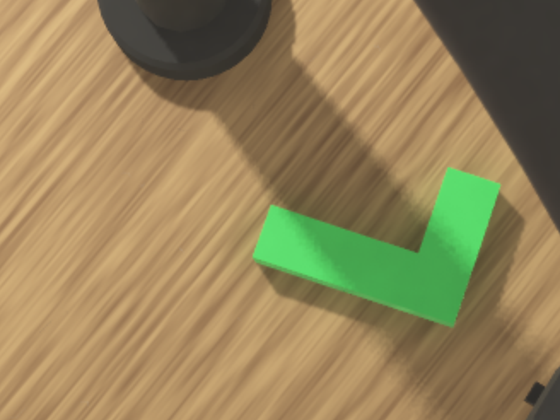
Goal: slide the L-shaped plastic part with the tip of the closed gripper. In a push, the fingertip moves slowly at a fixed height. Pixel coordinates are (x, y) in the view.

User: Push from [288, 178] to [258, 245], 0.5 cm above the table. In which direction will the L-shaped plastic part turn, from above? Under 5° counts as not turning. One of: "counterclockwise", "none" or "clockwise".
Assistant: counterclockwise
